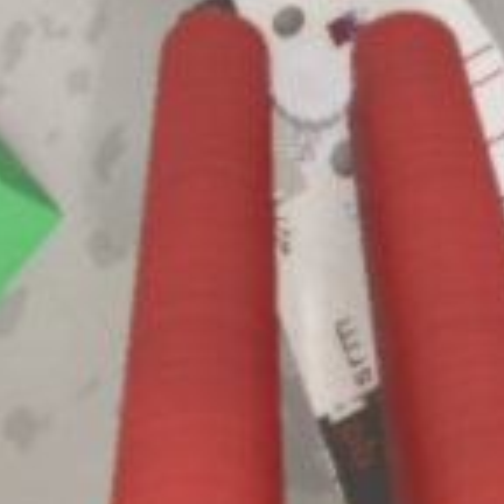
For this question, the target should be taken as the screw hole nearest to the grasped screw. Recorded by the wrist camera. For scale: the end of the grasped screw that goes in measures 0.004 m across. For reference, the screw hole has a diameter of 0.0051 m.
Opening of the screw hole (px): (347, 158)
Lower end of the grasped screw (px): (303, 149)
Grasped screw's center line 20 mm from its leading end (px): (310, 89)
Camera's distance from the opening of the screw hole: 16.1 cm
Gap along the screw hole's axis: 5.9 mm
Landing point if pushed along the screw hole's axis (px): (320, 163)
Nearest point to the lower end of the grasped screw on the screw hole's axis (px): (331, 144)
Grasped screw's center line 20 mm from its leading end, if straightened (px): (238, 95)
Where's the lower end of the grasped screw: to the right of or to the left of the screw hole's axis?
Left
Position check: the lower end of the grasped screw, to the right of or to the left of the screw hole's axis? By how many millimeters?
Left, 3.9 mm
